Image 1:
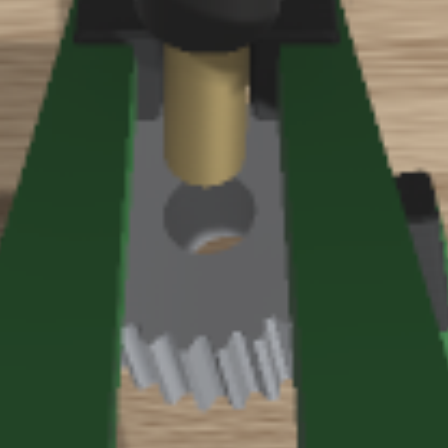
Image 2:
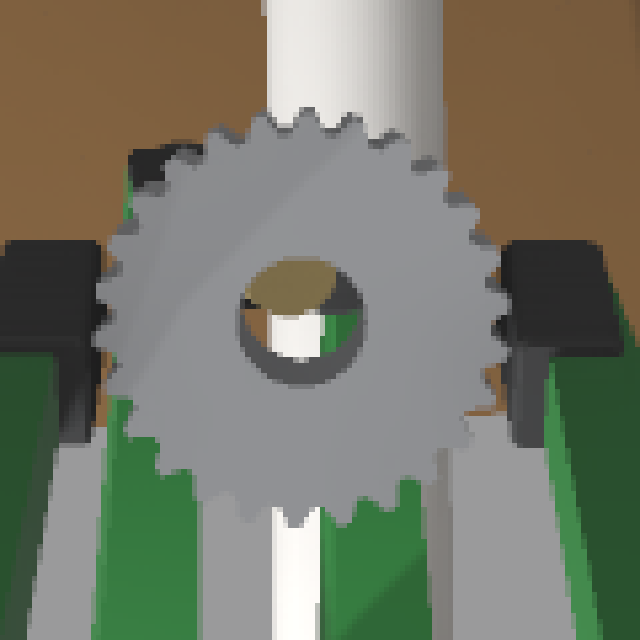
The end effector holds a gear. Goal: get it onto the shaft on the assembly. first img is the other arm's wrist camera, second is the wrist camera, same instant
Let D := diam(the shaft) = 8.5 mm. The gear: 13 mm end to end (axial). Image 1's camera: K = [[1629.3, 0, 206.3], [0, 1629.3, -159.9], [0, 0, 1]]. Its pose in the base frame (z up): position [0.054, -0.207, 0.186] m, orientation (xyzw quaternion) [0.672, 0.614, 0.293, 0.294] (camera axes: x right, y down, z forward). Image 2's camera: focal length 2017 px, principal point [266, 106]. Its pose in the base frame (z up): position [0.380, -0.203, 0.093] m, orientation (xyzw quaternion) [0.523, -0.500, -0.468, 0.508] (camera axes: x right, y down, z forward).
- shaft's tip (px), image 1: [204, 151]
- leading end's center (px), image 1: [209, 212]
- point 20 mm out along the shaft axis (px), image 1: [202, 255]
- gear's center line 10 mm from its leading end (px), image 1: [223, 262]
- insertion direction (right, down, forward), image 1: [0.01, -0.71, -0.70]
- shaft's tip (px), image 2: [290, 269]
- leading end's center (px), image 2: [301, 299]
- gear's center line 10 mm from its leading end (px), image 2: [301, 317]
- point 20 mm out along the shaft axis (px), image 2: [331, 297]
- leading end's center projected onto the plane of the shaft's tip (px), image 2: [284, 286]
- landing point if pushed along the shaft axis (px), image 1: [210, 163]

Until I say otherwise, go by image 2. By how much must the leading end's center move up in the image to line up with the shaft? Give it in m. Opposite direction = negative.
0.001

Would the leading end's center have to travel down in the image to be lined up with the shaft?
no

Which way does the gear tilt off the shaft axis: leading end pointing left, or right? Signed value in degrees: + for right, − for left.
10

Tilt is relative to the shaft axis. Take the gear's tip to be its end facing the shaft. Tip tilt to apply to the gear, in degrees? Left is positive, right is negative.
+10°

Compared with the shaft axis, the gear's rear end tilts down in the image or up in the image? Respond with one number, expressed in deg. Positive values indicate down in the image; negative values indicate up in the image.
1
